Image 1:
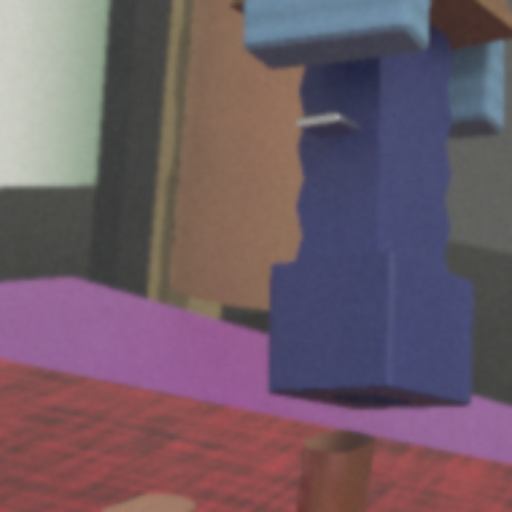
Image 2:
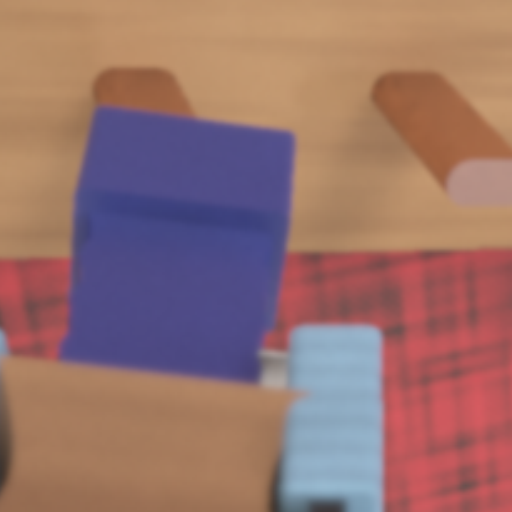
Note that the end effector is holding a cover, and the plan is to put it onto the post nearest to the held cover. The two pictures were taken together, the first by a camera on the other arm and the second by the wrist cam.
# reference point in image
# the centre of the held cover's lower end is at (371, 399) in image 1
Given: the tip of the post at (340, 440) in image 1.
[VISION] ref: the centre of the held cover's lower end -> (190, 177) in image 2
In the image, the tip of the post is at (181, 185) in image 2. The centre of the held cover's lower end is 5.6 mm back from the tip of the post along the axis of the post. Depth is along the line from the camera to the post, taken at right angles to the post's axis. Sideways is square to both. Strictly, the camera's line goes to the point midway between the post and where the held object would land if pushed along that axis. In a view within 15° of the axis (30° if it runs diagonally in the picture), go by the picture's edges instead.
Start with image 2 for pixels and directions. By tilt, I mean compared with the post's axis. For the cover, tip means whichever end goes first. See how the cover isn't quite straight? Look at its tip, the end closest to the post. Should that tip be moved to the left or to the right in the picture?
Left
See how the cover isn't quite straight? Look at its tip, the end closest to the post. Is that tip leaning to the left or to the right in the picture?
Right
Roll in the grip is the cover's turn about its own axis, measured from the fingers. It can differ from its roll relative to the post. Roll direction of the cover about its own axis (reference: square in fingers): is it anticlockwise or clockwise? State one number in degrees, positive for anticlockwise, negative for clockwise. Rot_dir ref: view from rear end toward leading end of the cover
-9.5
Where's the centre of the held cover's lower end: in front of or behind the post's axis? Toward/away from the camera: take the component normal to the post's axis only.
In front
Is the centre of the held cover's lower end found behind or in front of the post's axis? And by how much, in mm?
In front, 2.9 mm
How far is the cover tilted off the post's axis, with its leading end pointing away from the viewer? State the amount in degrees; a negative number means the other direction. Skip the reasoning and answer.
-6.7
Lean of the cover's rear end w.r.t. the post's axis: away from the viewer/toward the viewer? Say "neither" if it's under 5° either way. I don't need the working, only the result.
Away
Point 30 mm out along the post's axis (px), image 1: (373, 176)
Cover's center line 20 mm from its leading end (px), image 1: (375, 223)
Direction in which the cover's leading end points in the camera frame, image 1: [-0.03, 1.00, -0.06]
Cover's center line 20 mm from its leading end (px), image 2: (171, 301)
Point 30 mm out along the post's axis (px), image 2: (239, 308)
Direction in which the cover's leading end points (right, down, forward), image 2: [0.01, -0.66, 0.75]
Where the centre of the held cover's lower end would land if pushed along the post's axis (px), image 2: (180, 158)
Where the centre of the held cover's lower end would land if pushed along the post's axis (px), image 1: (365, 447)
